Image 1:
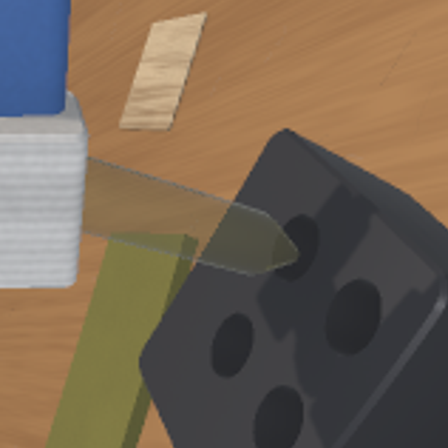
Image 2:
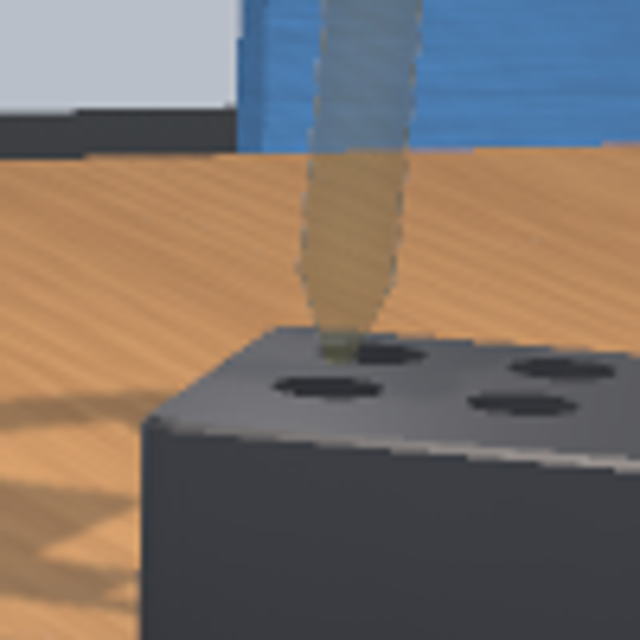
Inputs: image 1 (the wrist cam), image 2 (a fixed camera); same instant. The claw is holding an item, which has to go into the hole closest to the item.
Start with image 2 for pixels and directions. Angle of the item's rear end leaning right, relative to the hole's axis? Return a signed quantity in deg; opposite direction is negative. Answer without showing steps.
4
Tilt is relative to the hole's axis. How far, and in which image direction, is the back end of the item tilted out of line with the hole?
4° to the right
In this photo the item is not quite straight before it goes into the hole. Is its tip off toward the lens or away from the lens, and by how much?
Toward the lens, 9°
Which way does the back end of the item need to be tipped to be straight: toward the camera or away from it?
The back end needs to be tipped toward the camera.
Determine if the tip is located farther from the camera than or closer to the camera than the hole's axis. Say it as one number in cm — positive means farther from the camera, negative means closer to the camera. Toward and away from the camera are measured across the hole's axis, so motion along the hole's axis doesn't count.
0.23
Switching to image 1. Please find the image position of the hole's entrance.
(295, 248)
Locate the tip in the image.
(292, 254)
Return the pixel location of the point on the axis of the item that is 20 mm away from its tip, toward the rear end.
(187, 223)
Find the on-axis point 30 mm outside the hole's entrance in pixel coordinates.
(120, 173)
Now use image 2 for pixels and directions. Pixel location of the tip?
(337, 364)
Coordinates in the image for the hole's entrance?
(328, 387)
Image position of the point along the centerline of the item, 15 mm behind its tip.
(354, 192)
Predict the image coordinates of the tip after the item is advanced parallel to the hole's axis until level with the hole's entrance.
(337, 383)
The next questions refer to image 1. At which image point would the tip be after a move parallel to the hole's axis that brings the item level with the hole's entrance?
(301, 258)
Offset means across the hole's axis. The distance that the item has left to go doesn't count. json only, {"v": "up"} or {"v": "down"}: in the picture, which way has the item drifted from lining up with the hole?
{"v": "down"}
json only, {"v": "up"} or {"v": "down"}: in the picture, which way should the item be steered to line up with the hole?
{"v": "up"}
